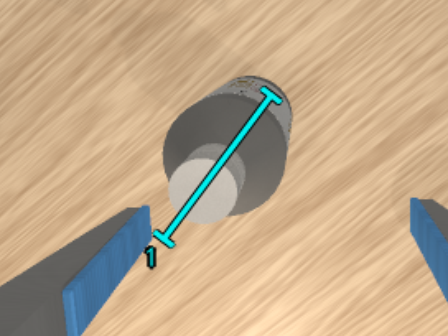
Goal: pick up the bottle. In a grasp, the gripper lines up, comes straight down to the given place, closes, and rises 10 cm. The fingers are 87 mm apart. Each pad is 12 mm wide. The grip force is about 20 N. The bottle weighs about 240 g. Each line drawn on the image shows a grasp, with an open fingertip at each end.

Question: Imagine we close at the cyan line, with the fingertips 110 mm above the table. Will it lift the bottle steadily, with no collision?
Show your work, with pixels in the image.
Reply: Open fingertips: [163, 239] and [271, 95]
Way in: clear.
The fingers overlap it by 22 mm from their tips.
Width at the pads: 29 mm
Once gripped, the pads press on it about 20° from head-on.
Weight: about 240 g
Center of mass: [237, 136], 1 mm horizontally from the middle of where it's gripped
The pads can hold that.
Answer: Yes.
